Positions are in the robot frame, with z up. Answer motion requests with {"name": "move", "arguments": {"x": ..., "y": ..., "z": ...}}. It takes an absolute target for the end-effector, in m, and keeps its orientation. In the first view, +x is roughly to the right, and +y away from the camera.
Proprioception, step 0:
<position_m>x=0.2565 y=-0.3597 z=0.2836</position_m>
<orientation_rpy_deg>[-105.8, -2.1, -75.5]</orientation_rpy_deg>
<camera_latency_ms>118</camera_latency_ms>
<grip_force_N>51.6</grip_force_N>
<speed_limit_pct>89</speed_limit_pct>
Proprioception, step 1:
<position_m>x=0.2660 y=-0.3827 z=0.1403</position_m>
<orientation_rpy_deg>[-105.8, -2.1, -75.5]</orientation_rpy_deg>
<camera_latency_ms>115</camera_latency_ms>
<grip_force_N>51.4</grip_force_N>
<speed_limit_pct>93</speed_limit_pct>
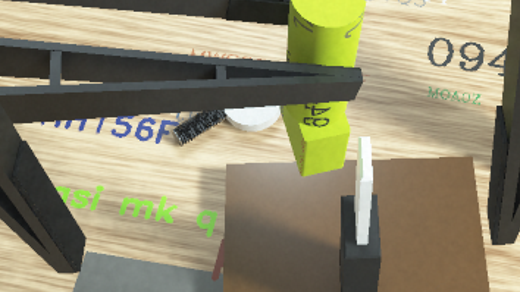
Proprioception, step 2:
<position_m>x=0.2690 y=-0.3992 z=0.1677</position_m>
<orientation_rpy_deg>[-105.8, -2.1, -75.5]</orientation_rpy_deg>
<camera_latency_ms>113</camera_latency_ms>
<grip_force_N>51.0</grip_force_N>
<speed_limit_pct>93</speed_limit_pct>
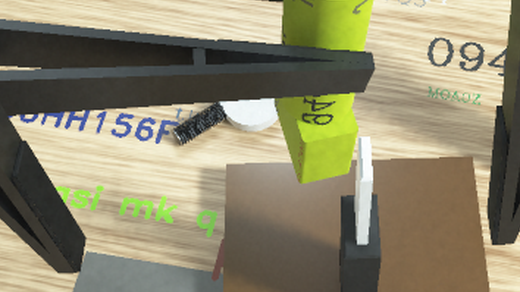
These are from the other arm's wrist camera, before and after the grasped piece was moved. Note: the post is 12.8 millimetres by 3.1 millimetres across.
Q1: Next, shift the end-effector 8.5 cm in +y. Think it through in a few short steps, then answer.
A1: Now at x=0.2690 y=-0.3992 z=0.1677
Move by x=0.0000 y=0.0850 z=0.0000
x: 0.2690 + 0.0000 = 0.2690
y: -0.3992 + 0.0850 = -0.3142
z: 0.1677 + 0.0000 = 0.1677
=> {"name": "move", "arguments": {"x": 0.2690, "y": -0.3142, "z": 0.1677}}
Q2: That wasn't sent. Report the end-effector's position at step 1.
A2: x=0.2660 y=-0.3827 z=0.1403
